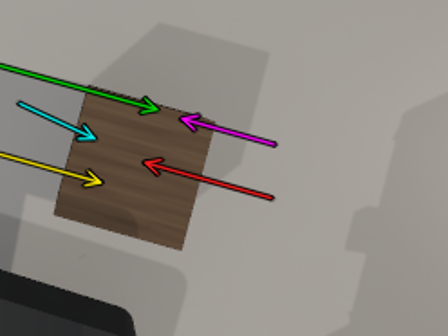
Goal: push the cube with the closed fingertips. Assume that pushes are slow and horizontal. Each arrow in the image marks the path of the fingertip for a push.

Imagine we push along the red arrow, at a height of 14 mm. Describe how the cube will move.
It slides along with almost no turn.
